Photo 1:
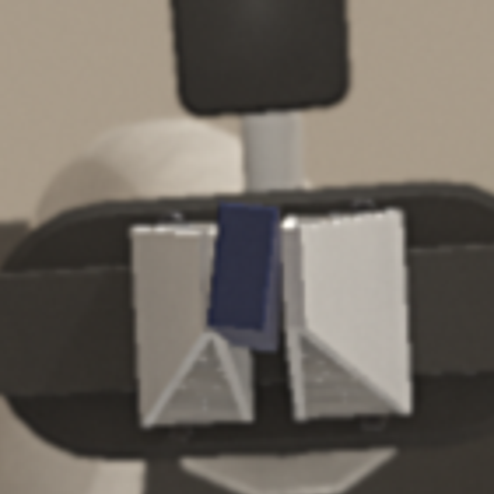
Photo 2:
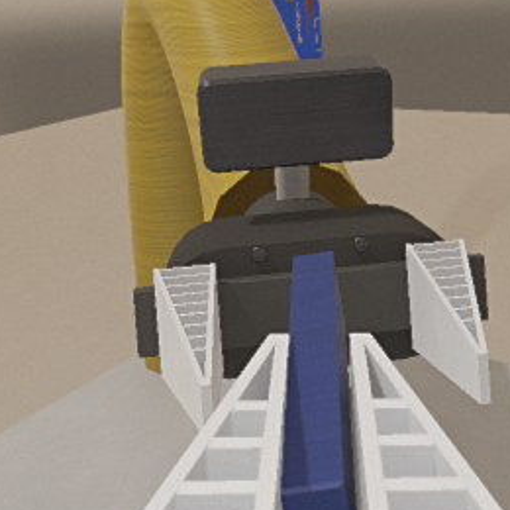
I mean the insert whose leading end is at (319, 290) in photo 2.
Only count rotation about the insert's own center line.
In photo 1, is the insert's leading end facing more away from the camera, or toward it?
Toward
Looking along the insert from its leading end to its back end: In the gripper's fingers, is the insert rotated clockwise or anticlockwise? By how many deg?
8.7° clockwise
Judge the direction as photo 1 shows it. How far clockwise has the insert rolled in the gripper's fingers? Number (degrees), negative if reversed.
8.7
